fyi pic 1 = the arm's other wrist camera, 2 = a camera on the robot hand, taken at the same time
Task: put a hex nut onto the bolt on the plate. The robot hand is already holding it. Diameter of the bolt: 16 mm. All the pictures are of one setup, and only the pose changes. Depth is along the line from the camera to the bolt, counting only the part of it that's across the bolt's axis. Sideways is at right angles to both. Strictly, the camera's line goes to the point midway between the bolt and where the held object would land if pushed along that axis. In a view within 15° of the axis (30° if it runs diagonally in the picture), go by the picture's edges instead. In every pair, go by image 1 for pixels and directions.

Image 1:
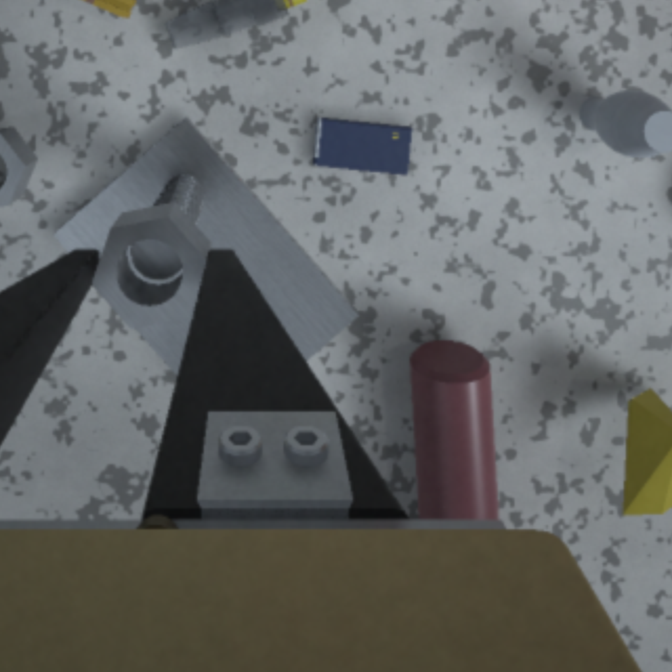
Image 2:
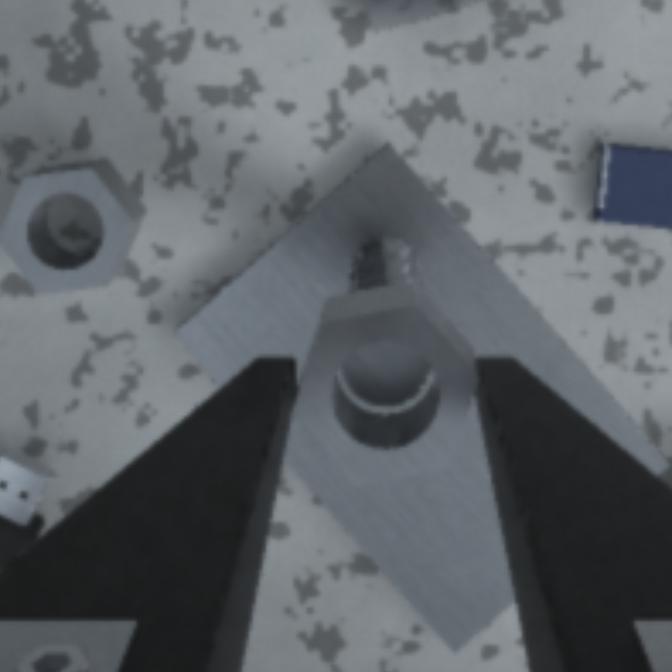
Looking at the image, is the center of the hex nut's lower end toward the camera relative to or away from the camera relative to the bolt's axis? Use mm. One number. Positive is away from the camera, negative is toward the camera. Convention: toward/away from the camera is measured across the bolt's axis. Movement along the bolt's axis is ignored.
0

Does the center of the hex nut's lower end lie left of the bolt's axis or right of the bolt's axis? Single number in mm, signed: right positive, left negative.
0

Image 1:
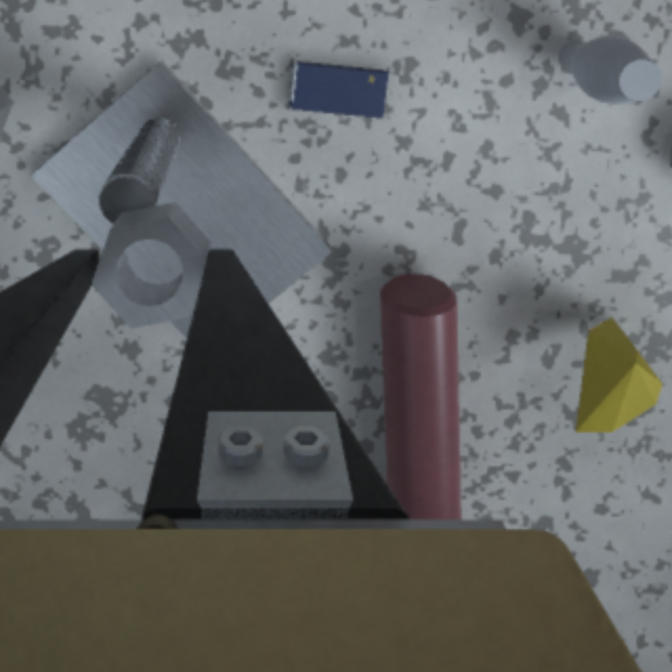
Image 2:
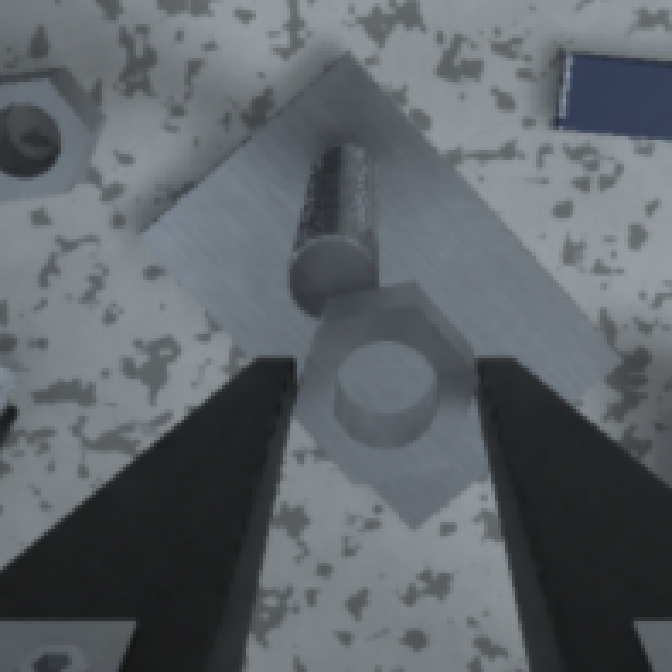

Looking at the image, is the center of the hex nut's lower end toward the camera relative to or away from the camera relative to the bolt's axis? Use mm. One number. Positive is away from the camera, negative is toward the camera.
9

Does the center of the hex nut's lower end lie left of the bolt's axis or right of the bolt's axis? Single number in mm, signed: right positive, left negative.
13

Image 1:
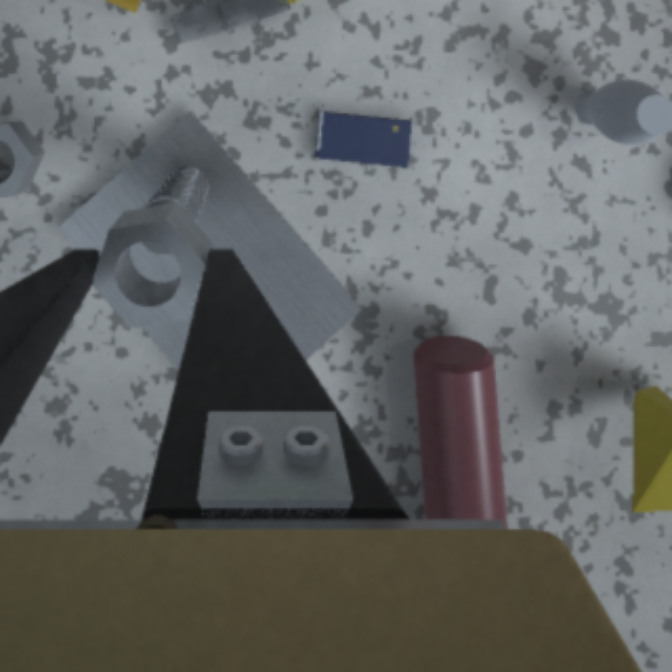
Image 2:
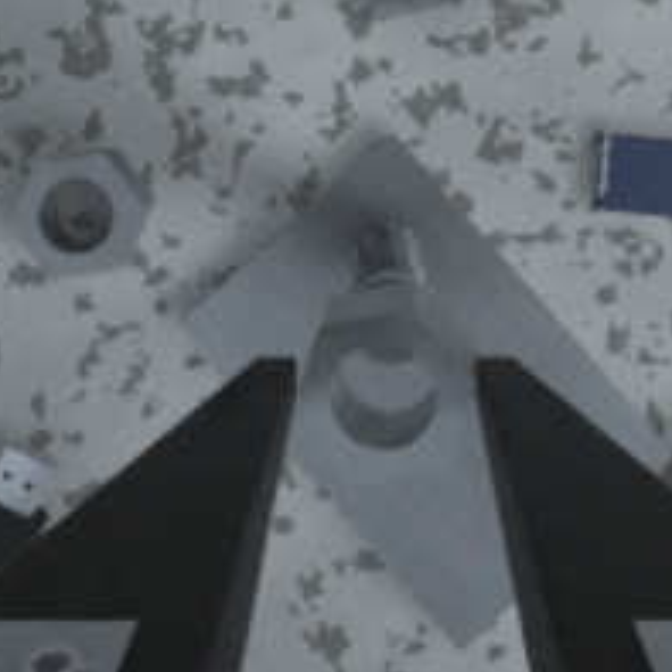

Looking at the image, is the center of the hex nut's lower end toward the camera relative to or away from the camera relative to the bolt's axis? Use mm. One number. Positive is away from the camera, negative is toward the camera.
6

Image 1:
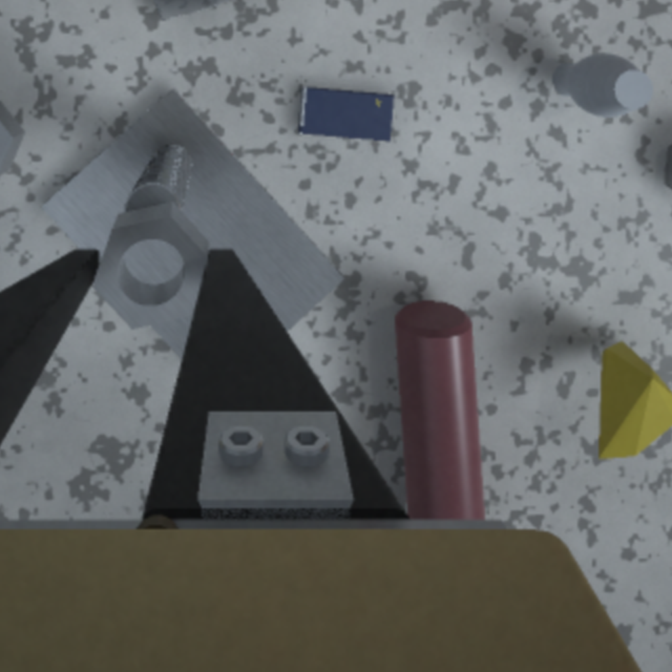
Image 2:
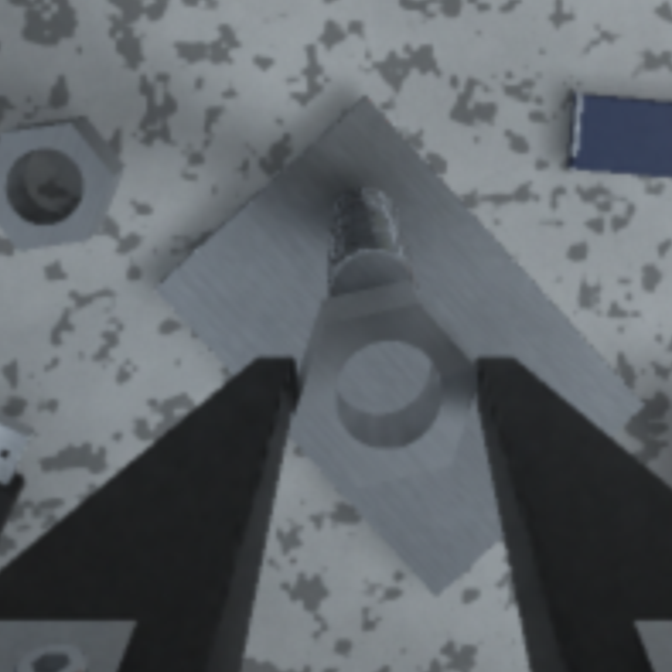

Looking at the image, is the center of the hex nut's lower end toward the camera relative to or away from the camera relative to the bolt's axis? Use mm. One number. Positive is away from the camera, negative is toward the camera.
9

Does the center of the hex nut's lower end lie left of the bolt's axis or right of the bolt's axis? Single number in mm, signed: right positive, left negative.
5

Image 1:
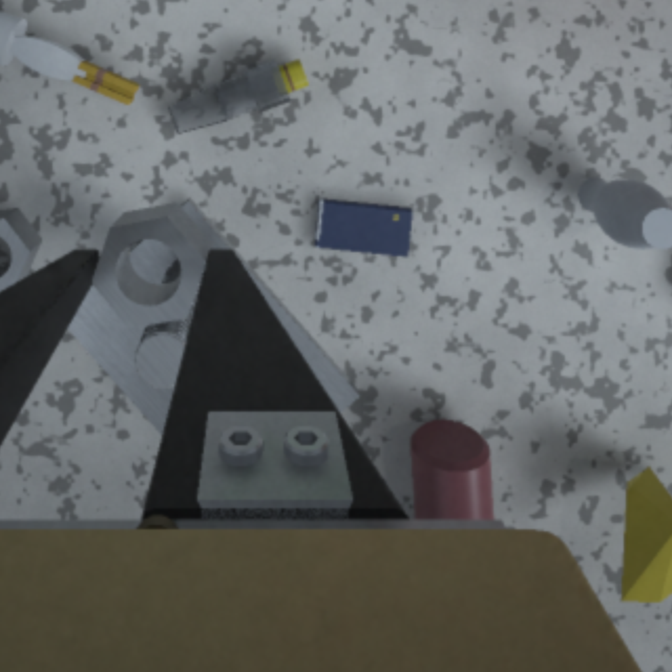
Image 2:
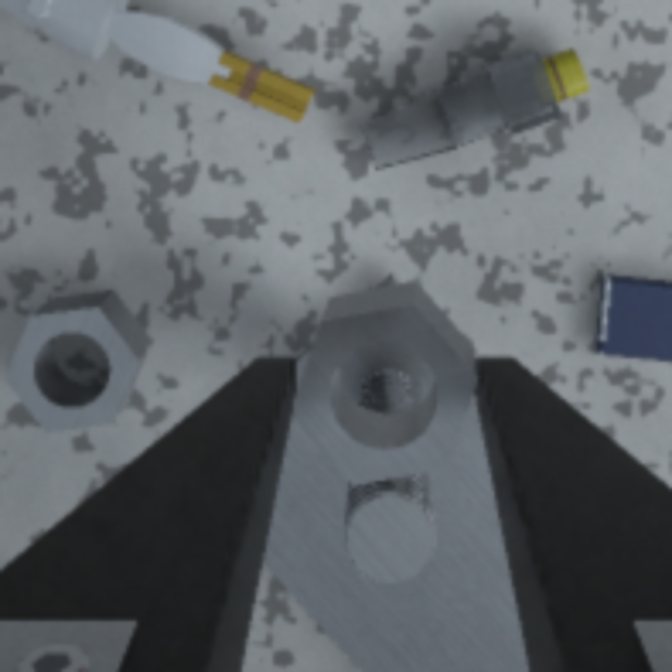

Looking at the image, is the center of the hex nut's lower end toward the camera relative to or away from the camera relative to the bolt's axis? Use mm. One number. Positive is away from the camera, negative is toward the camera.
-29

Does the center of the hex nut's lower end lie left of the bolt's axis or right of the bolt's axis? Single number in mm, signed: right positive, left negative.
-10
